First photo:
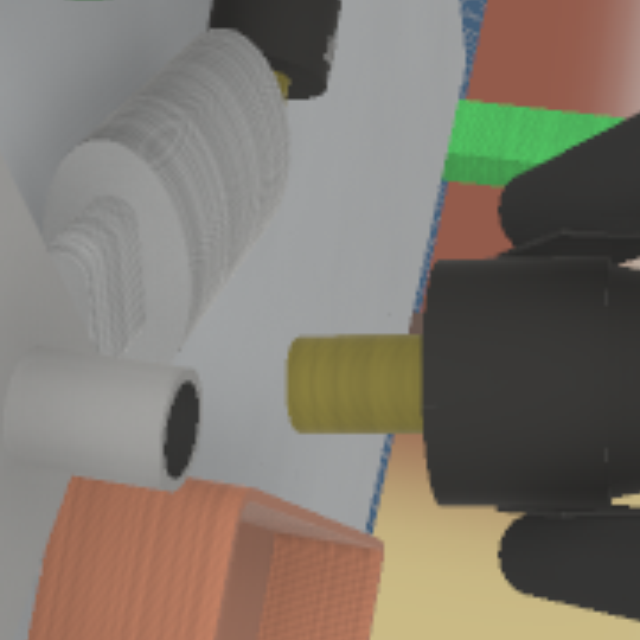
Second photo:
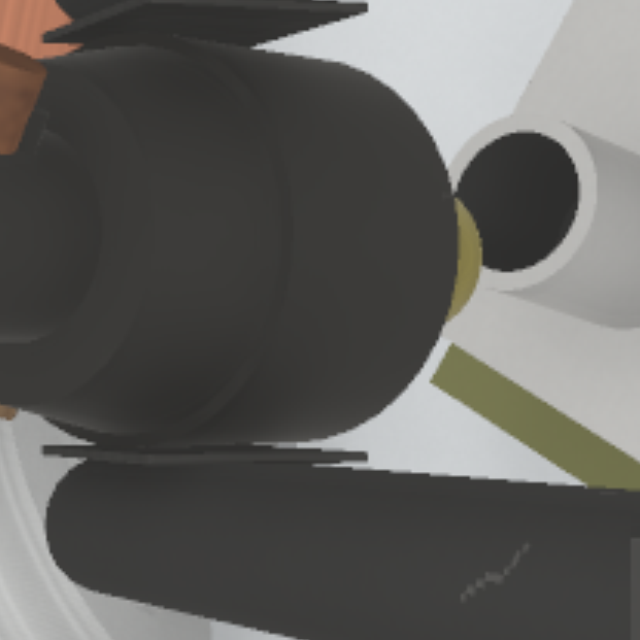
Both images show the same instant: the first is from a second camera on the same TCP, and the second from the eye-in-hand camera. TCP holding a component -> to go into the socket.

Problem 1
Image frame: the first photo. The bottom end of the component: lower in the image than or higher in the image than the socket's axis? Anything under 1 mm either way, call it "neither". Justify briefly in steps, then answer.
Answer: Leading end at [297, 385], socket at [182, 430]
Gap along the axis ≈ 12.5 mm
Pushed straight in, it lands at [190, 369]
Its miss has a component of 61.7 px toward the top of the picture
Scale that way ≈ 8.89 px/mm
Offset = 61.7 / 8.89 = 6.9 mm
=> Higher
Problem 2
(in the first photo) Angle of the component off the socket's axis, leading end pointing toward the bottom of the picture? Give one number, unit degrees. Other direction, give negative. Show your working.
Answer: Leading end at [297, 385]
30 mm back along its center line: [569, 382]
If it were straight, that would be at [566, 425]
The difference has a component of 43.0 px toward the top of the picture
At about 9.34 px/mm, that's 43.0 / 9.34 = 4.6 mm
Its rear end leans asin(4.6 / 30) = 9° that way, so its leading end points toward the bottom of the picture
=> 9
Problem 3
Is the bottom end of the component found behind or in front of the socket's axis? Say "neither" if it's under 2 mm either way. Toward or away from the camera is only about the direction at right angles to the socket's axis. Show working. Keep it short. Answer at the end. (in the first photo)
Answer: The first photo: leading end at [297, 385], socket at [182, 430]
The second photo: leading end at [420, 258], socket at [514, 201]
Let g be the gap along the axis, d the offset away from the first photo's camera, and s the offset downward in the first photo
s ≈ -6.9 mm
In the first photo it looks 11.7 mm out along the axis: 0.95 g + 0.31 d + 0.01 s = 11.7
In the second photo it looks 4.7 mm out along the axis: 0.56 g + 0.78 d + 0.29 s = 4.7
Solving: g = 12.5 mm, d = -0.4 mm
=> neither
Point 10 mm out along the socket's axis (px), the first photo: [267, 443]
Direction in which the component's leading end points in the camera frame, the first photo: [-0.98, 0.00, 0.18]
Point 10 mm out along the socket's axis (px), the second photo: [444, 174]
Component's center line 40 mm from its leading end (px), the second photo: [63, 236]
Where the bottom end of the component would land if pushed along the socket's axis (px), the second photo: [510, 288]
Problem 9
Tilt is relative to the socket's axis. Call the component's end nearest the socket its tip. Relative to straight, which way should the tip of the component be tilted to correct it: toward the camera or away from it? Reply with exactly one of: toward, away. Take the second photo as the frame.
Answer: toward
